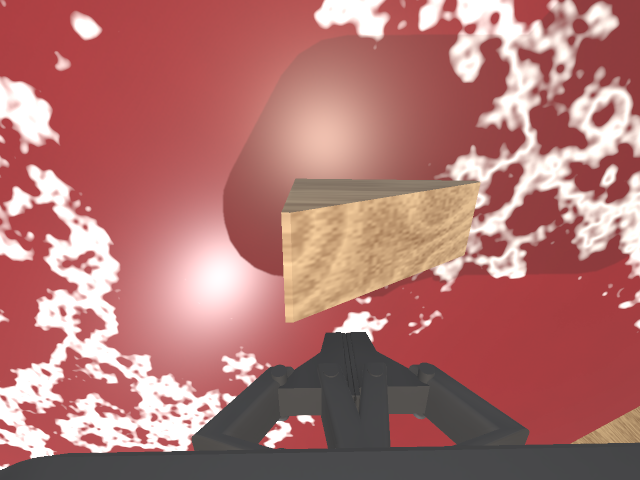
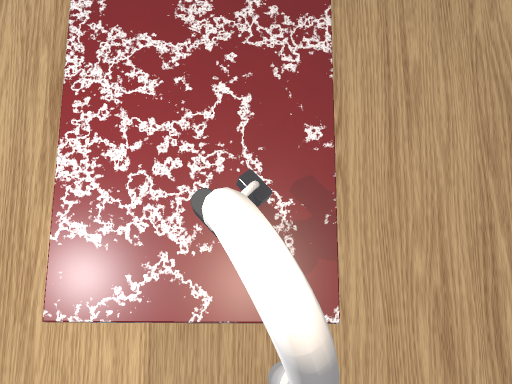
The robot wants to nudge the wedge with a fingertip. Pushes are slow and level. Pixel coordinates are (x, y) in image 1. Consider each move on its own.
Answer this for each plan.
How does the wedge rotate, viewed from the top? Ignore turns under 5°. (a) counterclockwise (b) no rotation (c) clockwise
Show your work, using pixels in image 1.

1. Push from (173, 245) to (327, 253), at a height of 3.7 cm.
Center of mass: (363, 230)
Looking along the push, its line passes 0.1 cm left of the center of mass.
That leaves almost no lever to turn it.
Answer: b

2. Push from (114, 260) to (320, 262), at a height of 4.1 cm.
Center of mass: (363, 230)
Looking along the push, its line passes 0.1 cm left of the center of mass.
That leaves almost no lever to turn it.
Answer: b

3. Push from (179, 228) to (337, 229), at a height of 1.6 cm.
Center of mass: (363, 230)
The line of the push goes through the center of mass.
That leaves almost no lever to turn it.
Answer: b

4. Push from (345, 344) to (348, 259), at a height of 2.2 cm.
Center of mass: (363, 230)
Looking along the push, its line passes 0.6 cm left of the center of mass.
Pushing on the left turns it clockwise.
Answer: c

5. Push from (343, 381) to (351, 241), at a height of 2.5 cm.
Center of mass: (363, 230)
Looking along the push, its line passes 0.5 cm left of the center of mass.
Pushing on the left turns it clockwise.
Answer: c

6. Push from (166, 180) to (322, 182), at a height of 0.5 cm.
Center of mass: (363, 230)
Looking along the push, its line passes 1.4 cm left of the center of mass.
Pushing on the left turns it clockwise.
Answer: c
